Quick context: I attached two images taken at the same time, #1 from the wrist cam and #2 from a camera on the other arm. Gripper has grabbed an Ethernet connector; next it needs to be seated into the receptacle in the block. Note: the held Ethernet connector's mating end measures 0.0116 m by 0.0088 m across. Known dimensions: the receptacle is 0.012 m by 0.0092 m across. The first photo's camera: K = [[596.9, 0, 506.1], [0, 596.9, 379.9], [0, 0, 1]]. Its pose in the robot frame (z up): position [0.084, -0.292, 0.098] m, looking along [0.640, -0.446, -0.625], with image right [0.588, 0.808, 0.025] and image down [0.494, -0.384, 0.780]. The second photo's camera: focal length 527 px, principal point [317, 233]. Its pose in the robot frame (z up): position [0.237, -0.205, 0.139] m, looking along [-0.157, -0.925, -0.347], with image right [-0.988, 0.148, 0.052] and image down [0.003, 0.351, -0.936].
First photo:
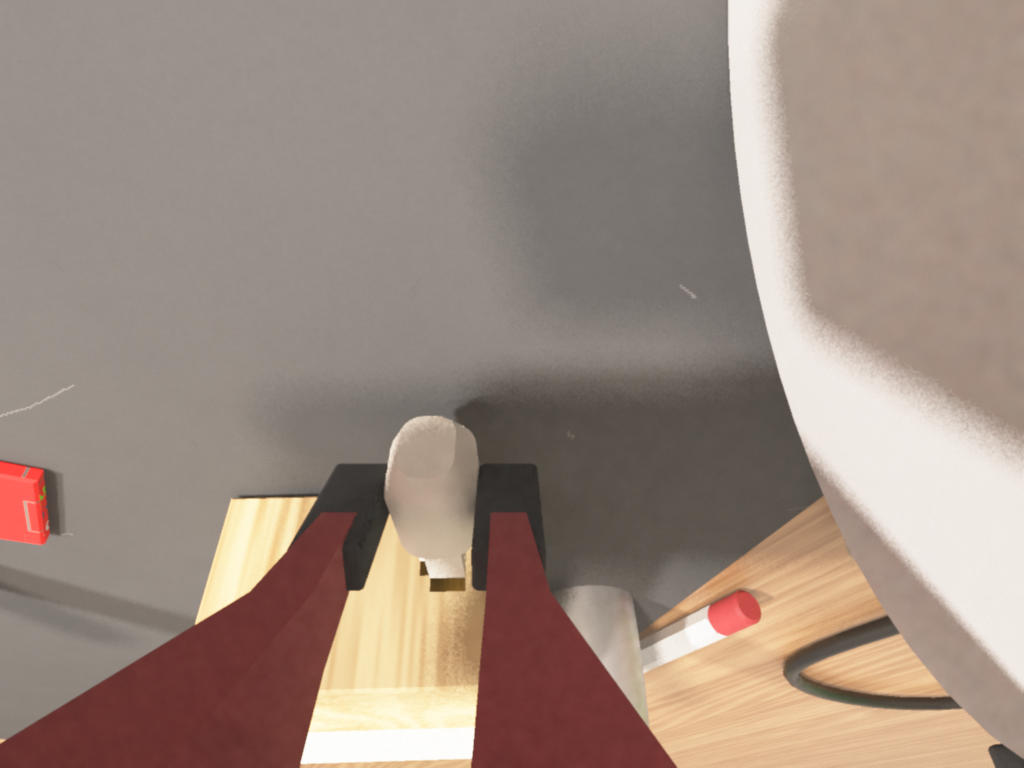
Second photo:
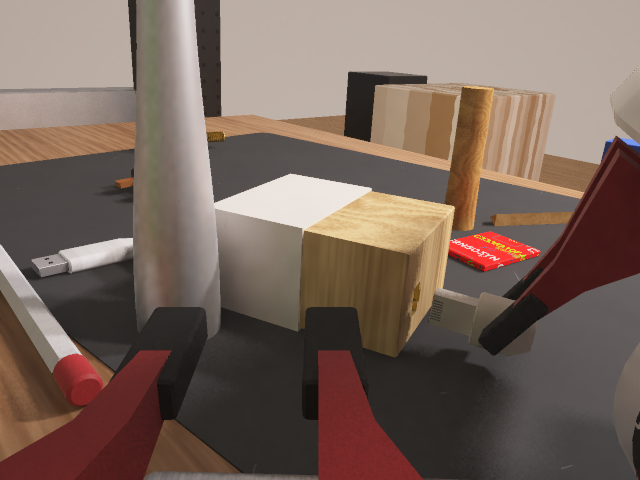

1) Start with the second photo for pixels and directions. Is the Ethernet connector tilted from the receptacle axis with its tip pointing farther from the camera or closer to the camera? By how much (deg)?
closer, 2°

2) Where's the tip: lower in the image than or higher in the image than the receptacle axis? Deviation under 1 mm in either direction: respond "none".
none

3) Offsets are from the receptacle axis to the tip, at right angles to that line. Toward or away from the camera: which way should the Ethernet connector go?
Away from the camera

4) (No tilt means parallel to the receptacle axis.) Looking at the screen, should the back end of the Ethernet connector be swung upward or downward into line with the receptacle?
upward
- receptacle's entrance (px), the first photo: [448, 561]
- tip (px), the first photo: [449, 549]
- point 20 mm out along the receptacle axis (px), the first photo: [439, 517]
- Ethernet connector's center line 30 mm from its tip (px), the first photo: [430, 462]
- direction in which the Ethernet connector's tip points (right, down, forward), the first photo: [0.03, 0.66, 0.75]
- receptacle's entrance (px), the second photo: [415, 299]
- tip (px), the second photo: [432, 305]
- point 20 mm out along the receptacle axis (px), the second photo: [470, 314]
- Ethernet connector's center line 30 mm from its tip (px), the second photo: [519, 330]
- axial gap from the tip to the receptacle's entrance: 6.7 mm
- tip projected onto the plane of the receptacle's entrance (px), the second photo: [414, 300]
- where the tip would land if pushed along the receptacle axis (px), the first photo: [452, 562]

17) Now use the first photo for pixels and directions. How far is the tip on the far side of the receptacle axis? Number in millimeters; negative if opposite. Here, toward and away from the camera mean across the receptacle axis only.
-0.4

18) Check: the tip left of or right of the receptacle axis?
right

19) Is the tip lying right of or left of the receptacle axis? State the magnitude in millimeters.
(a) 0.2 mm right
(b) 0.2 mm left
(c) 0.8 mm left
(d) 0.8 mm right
d
